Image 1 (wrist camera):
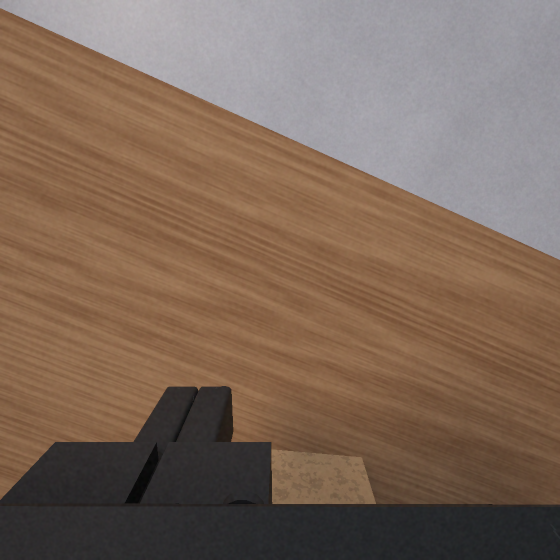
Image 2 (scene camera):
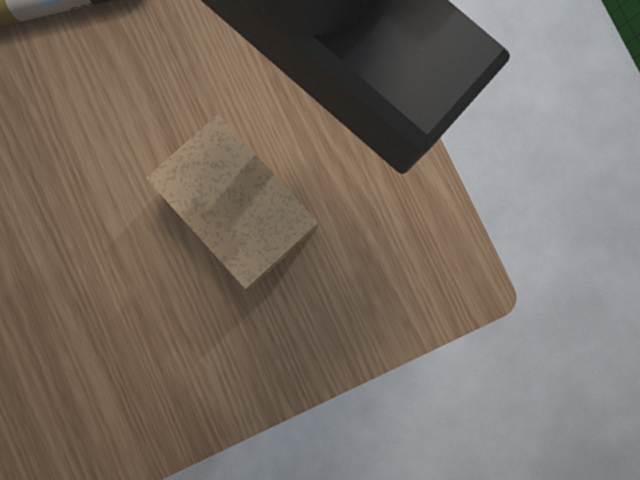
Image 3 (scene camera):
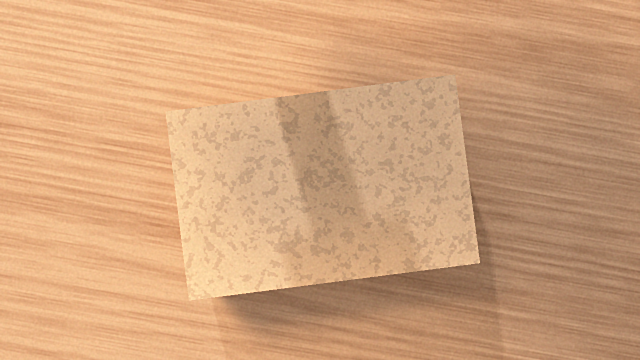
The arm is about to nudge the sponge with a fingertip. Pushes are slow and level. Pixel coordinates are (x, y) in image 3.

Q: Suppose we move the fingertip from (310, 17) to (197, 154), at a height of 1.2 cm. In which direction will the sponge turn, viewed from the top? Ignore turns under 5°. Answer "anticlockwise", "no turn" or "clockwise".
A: anticlockwise
